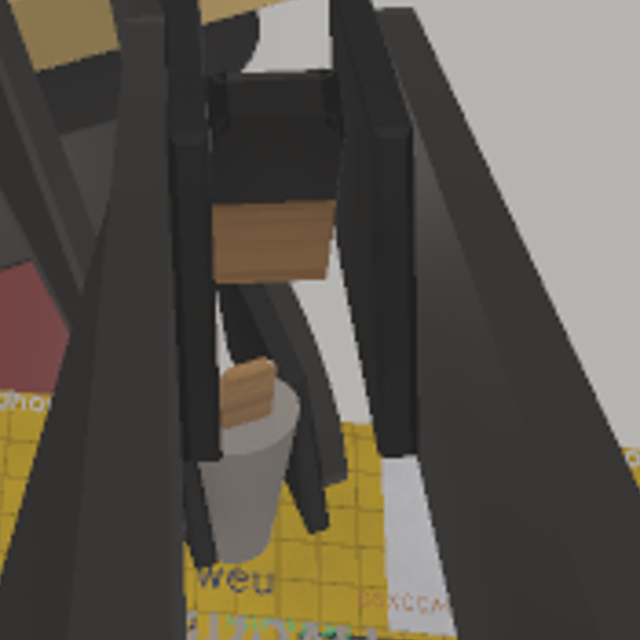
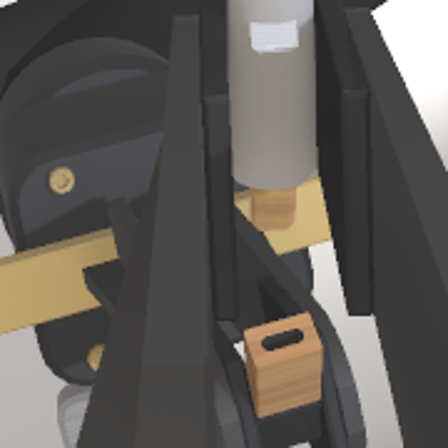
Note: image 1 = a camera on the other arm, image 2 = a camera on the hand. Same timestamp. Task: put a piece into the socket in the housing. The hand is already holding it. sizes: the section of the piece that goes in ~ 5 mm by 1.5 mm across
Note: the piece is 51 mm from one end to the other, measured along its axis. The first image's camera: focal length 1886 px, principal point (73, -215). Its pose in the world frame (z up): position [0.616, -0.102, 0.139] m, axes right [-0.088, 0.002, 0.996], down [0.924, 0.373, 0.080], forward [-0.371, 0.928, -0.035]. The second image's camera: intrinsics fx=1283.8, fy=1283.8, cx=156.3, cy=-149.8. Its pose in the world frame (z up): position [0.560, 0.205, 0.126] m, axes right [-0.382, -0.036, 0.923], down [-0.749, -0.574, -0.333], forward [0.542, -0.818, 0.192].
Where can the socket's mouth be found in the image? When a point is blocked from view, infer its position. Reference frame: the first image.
(265, 248)
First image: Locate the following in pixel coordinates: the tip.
(247, 369)
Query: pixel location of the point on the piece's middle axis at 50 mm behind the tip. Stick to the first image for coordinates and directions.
(238, 537)
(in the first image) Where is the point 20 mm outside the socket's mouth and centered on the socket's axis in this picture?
(259, 346)
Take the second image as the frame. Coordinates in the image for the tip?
(272, 226)
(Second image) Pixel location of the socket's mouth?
(282, 339)
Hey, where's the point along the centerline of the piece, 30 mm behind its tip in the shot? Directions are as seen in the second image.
(271, 45)
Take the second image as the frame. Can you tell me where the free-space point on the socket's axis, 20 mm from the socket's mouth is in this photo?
(282, 246)
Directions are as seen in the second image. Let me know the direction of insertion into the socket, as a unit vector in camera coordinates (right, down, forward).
[0.06, 0.77, 0.64]
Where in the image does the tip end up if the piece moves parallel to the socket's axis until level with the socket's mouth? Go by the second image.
(274, 337)
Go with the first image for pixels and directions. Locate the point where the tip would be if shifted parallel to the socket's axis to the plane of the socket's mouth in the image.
(253, 257)
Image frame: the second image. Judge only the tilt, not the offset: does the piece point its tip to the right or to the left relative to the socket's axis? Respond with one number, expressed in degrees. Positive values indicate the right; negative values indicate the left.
0.0
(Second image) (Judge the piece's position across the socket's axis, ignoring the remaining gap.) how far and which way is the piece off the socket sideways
1.1 mm left
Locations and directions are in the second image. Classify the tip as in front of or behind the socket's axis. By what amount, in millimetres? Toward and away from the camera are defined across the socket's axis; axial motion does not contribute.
behind, 0.3 mm
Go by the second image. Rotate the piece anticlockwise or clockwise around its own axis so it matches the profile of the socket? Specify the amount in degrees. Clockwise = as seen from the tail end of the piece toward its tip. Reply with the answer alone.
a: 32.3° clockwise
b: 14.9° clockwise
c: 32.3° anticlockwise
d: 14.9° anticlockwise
d
